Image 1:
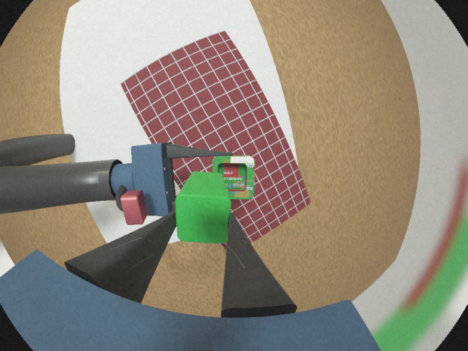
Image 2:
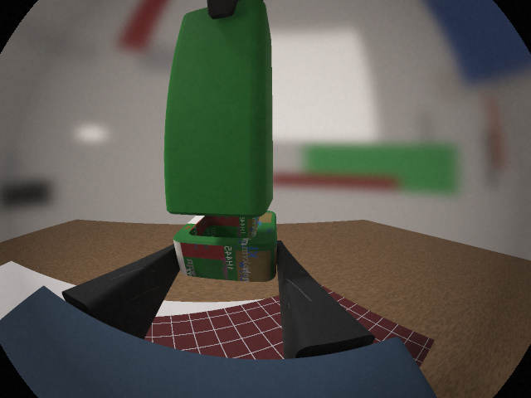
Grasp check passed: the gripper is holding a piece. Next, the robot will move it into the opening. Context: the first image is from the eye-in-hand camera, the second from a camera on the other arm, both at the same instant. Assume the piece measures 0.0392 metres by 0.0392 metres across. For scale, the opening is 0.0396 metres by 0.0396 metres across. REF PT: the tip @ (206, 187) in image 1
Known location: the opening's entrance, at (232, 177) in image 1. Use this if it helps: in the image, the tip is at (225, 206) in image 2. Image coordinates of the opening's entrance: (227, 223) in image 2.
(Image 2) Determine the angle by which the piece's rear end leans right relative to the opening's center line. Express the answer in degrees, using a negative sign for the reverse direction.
1
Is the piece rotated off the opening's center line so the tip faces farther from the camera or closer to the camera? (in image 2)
Closer
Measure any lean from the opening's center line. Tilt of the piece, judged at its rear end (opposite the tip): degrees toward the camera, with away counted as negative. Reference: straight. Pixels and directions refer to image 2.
-6°
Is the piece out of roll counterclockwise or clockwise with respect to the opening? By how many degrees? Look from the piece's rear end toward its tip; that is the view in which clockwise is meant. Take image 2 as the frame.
4° clockwise
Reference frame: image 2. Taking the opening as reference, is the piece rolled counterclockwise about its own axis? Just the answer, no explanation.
No
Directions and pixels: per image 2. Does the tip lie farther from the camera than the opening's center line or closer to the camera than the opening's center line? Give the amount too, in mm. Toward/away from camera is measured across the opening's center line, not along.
33.3 mm closer
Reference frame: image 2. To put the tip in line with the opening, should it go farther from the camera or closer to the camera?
Farther
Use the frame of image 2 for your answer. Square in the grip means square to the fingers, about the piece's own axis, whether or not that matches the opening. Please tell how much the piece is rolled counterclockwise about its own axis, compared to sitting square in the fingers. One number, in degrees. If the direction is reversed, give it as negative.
-4
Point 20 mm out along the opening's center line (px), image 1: (232, 181)
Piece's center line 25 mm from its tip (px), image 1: (205, 193)
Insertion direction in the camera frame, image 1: [-0.03, -0.20, 0.98]
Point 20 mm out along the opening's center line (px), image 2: (225, 193)
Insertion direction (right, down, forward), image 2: [0.00, 0.97, 0.25]
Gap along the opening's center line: 21.3 mm
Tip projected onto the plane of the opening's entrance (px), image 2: (228, 249)
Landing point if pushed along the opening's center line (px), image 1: (208, 183)
